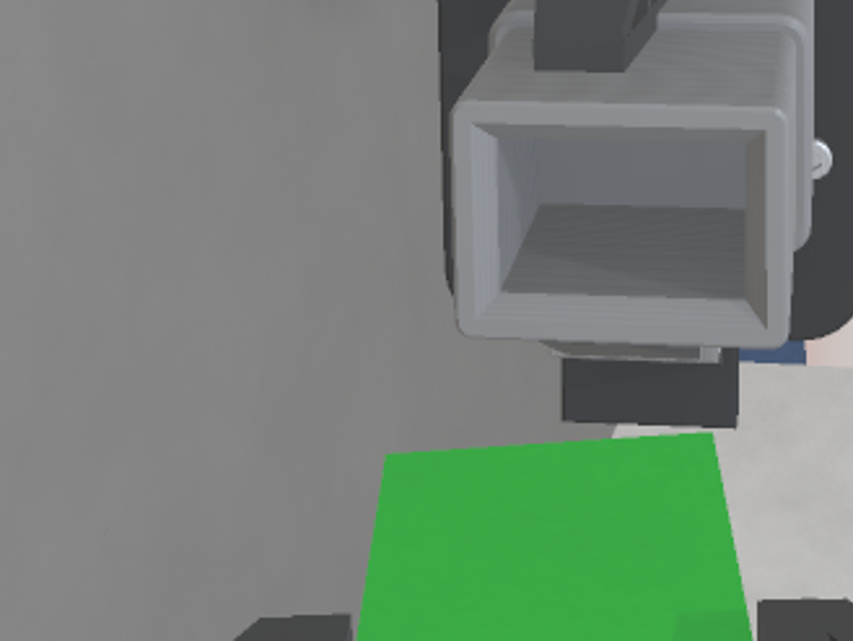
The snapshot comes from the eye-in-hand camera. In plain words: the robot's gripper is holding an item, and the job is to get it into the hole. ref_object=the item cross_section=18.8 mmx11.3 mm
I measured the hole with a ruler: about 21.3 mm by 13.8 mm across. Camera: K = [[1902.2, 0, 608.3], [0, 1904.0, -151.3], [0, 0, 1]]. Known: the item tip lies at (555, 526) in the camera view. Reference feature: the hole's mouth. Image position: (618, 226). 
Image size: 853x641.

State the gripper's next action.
Tilt the item's rear end 9.0° left, pivoting on its tip. Roll it 2.3° clockwise, as seen from its rear end. Shift the item 0.002 m left. Then guide it straight in.

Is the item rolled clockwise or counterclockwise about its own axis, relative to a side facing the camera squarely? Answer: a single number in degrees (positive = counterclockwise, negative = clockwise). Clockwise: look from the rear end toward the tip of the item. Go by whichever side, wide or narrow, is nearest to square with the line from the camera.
+2.3
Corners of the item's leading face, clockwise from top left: (401, 459), (698, 438), (705, 591), (413, 612)
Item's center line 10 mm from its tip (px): (557, 624)
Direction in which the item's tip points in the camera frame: [-0.04, -0.17, 0.98]
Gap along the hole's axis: 0.050 m
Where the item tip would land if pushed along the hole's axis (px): (641, 231)
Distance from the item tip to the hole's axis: 0.002 m
